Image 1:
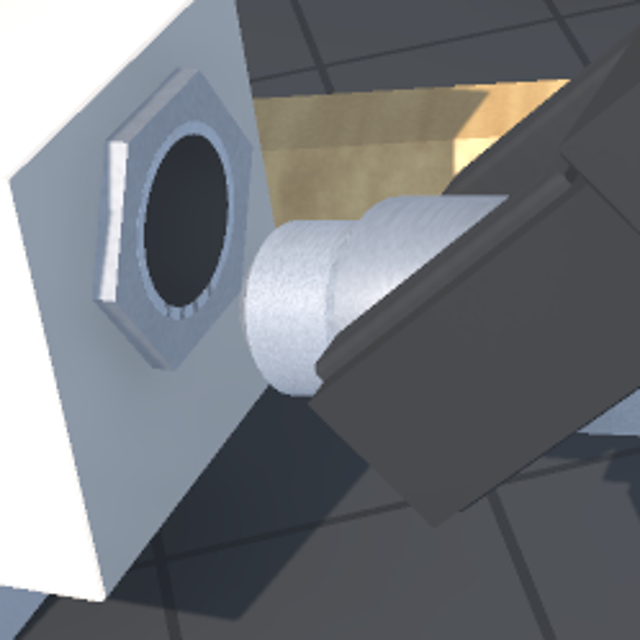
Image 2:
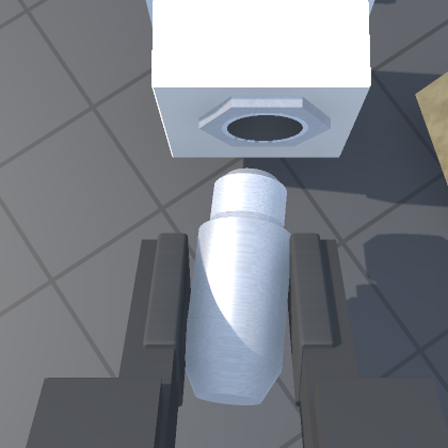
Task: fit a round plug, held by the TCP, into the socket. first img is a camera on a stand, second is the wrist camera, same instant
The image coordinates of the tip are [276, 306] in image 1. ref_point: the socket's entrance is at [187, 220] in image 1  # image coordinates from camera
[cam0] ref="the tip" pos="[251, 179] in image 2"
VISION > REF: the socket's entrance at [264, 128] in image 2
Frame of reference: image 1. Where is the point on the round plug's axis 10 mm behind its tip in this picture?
[362, 308]
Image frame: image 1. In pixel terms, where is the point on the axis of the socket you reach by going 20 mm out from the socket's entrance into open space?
[374, 240]
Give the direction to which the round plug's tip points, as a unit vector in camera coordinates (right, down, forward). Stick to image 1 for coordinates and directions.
[-0.85, 0.02, 0.52]
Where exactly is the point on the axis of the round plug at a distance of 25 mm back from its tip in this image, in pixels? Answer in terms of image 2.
[240, 282]
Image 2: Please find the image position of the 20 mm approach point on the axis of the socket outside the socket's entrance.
[265, 215]
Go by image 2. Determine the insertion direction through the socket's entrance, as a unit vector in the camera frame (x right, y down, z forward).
[0.00, -0.98, 0.17]
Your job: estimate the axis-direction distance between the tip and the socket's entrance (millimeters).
9.9
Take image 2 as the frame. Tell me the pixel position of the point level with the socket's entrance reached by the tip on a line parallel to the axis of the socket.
[251, 138]
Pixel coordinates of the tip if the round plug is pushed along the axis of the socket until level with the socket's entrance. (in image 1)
[185, 296]
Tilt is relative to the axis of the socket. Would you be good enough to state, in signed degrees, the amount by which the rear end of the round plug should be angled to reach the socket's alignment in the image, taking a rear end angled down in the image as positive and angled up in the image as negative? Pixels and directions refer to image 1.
+5°
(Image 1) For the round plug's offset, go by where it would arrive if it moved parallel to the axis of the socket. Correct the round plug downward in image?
No
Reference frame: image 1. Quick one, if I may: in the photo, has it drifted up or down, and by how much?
Down, 7.4 mm
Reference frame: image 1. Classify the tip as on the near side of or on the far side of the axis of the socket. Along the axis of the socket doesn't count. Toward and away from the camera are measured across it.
Far side
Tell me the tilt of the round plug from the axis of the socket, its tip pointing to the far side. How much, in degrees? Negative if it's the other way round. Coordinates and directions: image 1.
10
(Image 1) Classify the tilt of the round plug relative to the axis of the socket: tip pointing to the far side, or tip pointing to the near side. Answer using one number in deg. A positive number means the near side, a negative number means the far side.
-10
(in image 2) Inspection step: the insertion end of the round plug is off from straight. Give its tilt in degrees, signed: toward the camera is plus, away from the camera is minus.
-10°
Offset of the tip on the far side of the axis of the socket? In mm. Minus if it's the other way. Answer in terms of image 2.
6.9
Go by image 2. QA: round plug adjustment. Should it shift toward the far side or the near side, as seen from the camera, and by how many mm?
Near side, 6.9 mm
